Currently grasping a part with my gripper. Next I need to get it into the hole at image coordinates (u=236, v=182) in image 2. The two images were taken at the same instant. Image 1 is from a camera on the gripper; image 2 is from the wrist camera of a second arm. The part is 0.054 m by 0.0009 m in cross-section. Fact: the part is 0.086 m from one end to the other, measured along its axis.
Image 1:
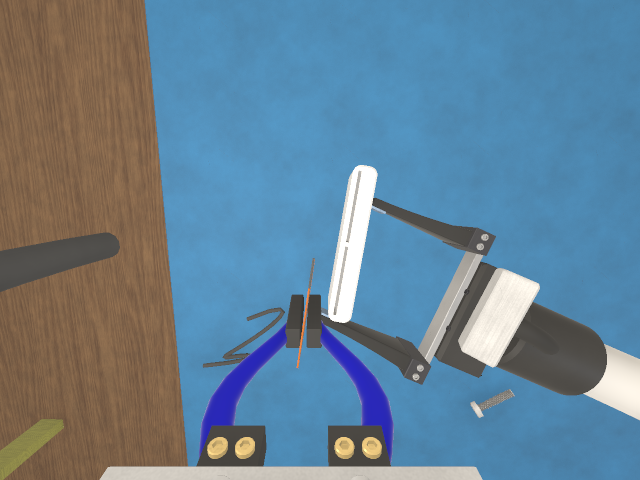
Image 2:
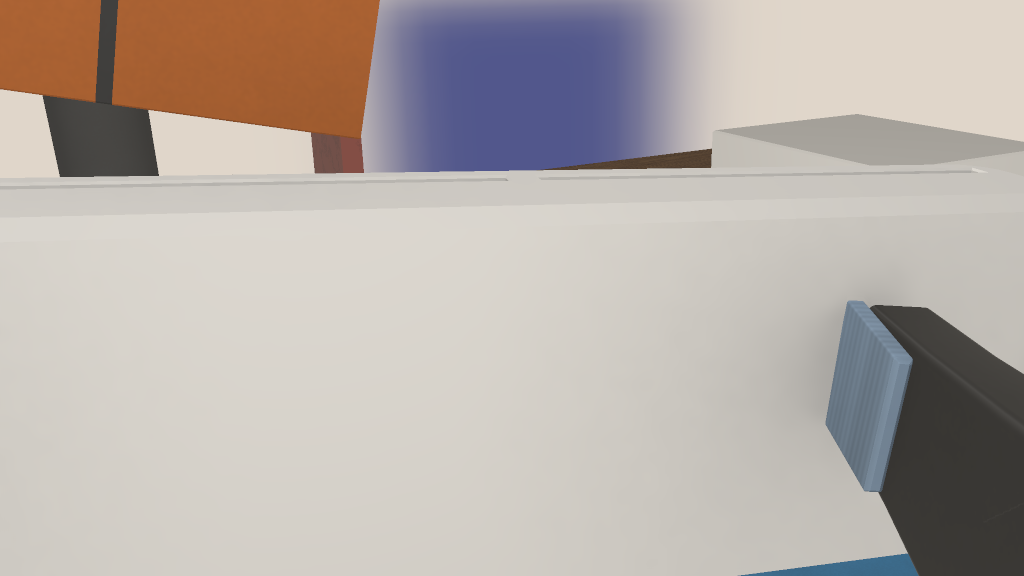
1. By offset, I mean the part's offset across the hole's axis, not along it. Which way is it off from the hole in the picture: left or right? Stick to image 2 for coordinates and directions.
Left

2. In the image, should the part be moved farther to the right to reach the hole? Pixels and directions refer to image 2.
Yes

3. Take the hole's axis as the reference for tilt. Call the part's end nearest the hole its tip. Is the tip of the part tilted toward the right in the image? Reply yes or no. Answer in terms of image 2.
no

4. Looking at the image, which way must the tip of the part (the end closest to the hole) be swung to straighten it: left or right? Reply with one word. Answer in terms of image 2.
right

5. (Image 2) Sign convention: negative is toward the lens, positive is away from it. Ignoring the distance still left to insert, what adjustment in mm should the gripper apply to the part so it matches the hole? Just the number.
-23.6

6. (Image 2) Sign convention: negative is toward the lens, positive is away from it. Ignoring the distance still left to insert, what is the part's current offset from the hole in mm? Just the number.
23.6

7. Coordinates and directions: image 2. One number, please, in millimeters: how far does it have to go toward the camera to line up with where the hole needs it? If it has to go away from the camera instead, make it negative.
+23.6 mm
